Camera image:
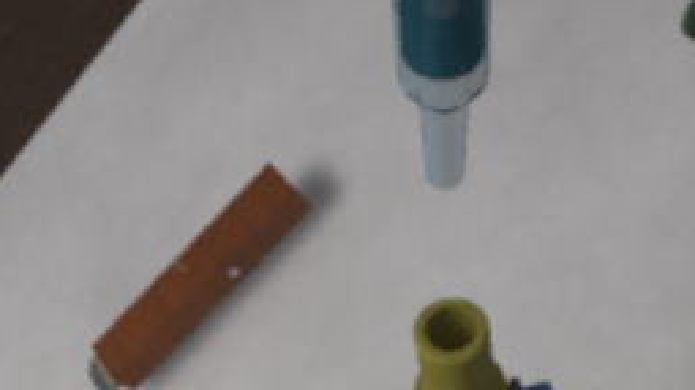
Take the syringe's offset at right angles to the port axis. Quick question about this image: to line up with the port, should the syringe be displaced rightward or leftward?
It should be displaced leftward.
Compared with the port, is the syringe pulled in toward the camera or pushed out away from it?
Pushed out
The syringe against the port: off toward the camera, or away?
away
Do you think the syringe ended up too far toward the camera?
No
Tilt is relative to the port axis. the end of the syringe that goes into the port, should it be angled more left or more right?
right
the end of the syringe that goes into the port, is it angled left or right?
left
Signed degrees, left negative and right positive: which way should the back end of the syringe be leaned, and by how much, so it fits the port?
-4.3°
